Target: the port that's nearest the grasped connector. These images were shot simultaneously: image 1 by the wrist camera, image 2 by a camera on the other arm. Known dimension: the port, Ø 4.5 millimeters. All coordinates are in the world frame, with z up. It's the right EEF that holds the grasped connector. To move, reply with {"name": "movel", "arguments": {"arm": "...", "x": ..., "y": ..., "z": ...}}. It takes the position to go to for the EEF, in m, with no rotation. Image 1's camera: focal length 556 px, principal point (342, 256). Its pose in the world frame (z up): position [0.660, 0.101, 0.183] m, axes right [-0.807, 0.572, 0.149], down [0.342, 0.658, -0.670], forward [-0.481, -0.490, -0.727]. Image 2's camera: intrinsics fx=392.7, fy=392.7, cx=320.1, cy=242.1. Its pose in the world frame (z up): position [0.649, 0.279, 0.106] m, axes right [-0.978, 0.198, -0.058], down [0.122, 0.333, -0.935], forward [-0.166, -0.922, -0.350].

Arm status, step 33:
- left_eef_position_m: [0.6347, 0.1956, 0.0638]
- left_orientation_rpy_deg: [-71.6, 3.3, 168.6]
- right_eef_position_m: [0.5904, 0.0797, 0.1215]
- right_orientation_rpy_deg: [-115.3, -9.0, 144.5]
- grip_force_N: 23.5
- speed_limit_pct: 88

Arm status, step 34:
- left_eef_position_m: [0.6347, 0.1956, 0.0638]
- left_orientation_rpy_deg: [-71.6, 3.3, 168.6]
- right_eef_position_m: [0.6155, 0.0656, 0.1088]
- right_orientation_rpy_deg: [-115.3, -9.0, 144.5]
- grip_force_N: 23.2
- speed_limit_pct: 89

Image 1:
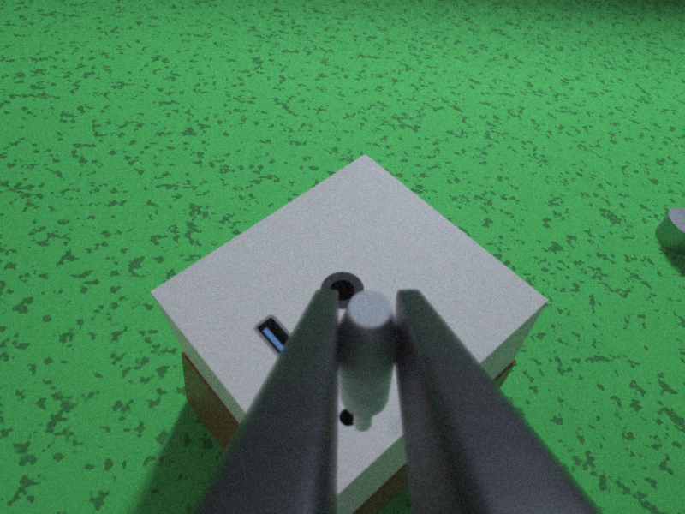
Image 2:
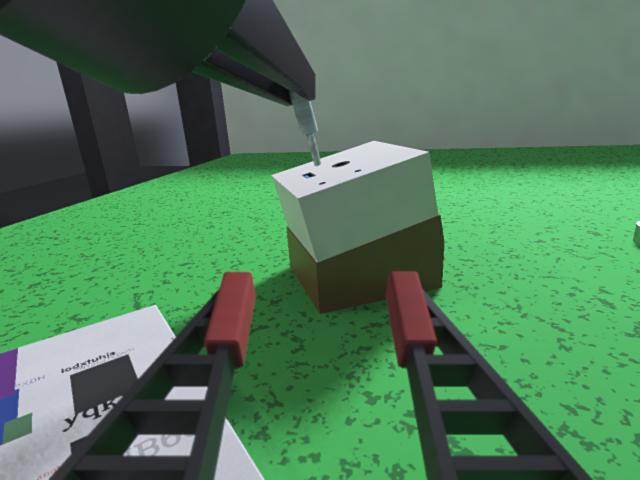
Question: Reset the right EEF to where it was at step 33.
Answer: {"name": "movel", "arguments": {"arm": "right", "x": 0.5904, "y": 0.0797, "z": 0.1215}}
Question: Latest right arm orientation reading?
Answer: [-115.3, -9.0, 144.5]
